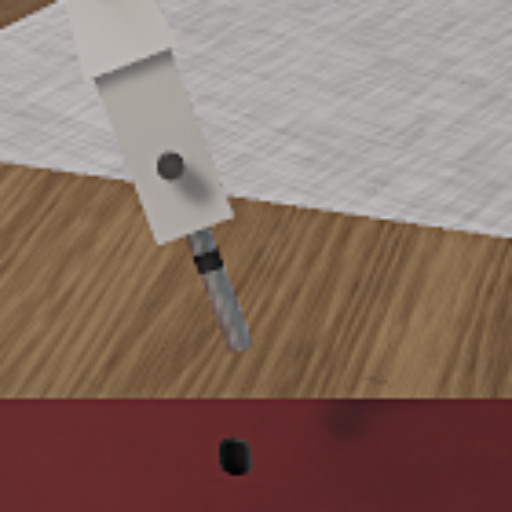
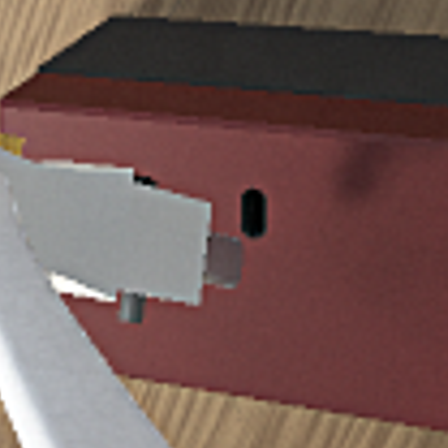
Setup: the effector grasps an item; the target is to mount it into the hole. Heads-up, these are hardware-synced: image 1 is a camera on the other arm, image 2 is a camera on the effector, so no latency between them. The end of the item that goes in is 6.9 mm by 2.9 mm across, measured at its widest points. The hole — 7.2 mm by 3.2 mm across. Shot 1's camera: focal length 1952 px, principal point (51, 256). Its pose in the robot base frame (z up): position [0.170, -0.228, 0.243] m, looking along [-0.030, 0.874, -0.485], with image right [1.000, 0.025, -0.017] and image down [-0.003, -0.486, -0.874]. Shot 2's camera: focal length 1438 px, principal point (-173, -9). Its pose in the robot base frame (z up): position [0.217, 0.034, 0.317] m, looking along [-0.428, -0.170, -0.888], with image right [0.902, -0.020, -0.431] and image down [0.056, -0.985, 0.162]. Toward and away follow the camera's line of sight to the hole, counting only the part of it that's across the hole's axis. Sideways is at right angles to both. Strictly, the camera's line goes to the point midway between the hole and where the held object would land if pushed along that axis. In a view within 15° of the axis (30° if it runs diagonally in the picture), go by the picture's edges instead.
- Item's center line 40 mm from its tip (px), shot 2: (60, 223)
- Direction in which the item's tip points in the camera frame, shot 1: [0.36, 0.93, 0.08]
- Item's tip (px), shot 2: (233, 263)
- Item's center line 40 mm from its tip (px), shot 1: (115, 18)
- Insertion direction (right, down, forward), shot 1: [0.02, 0.87, 0.49]
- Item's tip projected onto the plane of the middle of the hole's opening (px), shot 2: (253, 225)
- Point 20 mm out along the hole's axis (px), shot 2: (228, 258)
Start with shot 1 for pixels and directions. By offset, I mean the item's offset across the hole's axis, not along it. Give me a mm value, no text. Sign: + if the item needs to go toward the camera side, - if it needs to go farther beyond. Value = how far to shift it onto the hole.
-2
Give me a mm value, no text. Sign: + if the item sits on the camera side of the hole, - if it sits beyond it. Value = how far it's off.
2
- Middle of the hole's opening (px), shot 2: (253, 214)
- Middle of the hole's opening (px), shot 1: (235, 456)
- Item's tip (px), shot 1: (241, 346)
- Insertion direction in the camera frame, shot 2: [0.43, -0.16, 0.89]
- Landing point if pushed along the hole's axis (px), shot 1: (236, 465)
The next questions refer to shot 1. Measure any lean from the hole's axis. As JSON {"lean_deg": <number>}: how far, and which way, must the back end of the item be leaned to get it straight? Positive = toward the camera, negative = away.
{"lean_deg": 22}
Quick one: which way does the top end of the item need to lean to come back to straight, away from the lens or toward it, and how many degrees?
Toward the lens, 22°
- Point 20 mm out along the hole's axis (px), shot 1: (240, 312)
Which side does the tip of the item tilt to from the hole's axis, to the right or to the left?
Right
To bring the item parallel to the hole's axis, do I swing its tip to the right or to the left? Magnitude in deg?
Left, 23 degrees
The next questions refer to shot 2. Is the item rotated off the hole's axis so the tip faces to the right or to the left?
Right
